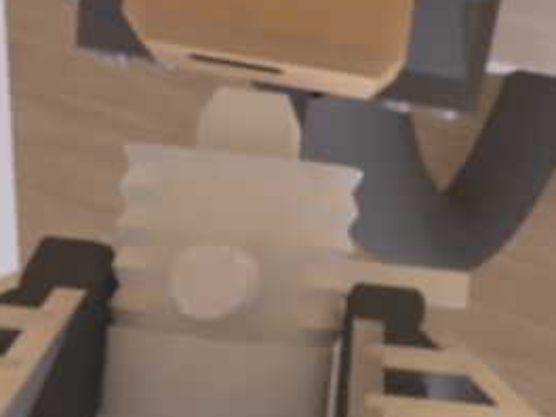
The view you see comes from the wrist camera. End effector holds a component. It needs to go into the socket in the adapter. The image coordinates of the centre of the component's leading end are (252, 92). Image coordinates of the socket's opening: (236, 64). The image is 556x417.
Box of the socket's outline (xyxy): [186, 53, 284, 73]
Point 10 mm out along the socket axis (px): (221, 172)
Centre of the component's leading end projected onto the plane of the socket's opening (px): (258, 54)

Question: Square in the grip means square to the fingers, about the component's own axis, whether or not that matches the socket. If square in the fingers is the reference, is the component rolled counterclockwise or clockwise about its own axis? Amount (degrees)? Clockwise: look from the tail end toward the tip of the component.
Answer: 0°

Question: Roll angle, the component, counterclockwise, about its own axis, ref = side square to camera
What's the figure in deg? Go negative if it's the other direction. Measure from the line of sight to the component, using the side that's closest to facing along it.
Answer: 7

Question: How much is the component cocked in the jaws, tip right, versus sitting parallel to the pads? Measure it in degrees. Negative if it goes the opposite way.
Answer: 0

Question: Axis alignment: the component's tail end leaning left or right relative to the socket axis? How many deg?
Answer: 2° right

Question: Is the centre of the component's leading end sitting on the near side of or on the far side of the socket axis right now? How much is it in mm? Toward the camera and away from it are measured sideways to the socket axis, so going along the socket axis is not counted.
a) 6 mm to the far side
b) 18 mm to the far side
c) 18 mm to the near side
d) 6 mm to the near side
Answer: d

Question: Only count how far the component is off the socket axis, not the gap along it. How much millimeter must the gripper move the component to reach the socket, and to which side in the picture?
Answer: 2 mm to the left
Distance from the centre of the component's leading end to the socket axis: 6 mm
